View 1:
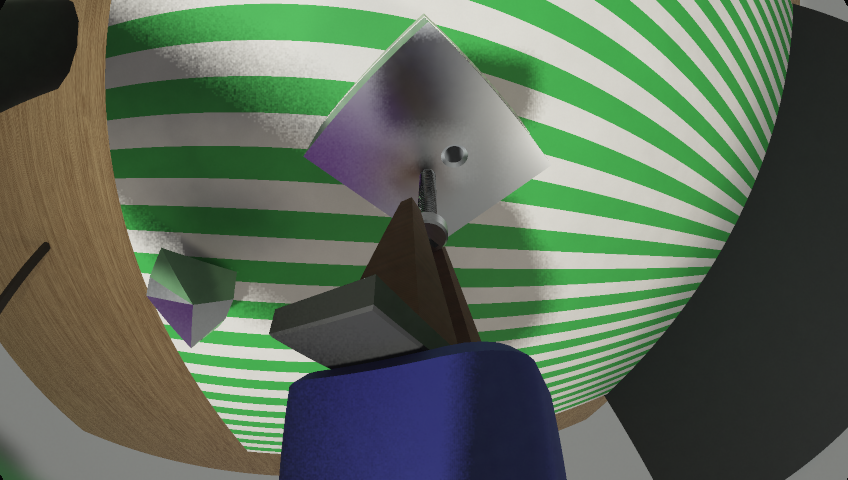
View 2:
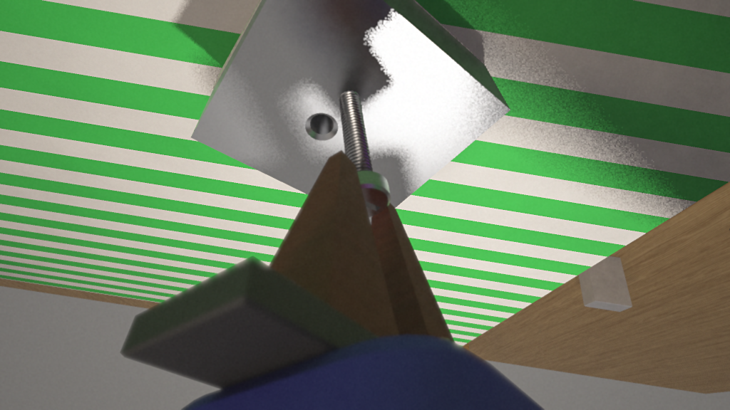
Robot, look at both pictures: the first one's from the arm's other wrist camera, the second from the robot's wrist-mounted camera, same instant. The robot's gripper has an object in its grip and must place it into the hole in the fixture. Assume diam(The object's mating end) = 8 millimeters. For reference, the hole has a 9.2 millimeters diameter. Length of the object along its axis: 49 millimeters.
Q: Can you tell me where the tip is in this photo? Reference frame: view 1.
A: (427,175)
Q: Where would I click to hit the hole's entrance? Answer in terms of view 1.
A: (454,156)
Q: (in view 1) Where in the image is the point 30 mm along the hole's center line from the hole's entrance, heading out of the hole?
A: (463,194)
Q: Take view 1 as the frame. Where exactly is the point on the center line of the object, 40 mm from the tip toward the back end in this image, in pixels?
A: (427,224)
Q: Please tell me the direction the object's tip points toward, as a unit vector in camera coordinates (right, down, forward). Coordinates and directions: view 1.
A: [0.01, -0.64, 0.77]
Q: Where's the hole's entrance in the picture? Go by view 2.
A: (321,127)
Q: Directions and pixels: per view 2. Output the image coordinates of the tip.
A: (349,99)
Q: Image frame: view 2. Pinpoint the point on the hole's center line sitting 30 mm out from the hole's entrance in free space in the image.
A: (318,179)
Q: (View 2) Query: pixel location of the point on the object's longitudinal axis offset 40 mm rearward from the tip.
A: (361,181)
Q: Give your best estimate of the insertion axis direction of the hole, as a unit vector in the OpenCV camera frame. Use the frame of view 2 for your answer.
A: [-0.04, -0.72, 0.70]
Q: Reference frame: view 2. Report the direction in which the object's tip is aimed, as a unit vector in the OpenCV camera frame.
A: [-0.11, -0.78, 0.62]
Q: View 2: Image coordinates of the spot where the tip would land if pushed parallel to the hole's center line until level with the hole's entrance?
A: (349,98)
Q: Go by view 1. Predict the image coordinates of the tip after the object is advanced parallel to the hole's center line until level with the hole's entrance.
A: (427,175)
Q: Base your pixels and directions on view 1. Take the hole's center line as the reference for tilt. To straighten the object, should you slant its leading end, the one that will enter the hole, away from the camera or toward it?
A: toward
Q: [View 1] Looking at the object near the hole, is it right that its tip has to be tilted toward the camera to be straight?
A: Yes
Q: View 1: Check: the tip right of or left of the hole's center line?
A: left
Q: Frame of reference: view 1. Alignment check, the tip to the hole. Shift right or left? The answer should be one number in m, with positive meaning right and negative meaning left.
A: 0.0141
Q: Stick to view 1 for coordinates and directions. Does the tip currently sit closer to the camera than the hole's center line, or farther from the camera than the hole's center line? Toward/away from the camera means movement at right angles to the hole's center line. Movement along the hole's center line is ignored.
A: farther
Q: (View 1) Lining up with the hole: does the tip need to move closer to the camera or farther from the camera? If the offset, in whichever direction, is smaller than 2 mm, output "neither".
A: closer
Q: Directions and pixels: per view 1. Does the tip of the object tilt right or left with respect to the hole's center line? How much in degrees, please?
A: right, 2 degrees
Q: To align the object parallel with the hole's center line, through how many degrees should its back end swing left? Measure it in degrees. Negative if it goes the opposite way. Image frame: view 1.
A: -2
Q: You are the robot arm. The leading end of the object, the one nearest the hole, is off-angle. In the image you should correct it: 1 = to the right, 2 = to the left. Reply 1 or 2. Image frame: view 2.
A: 1
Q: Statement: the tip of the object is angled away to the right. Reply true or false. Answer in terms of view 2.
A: false
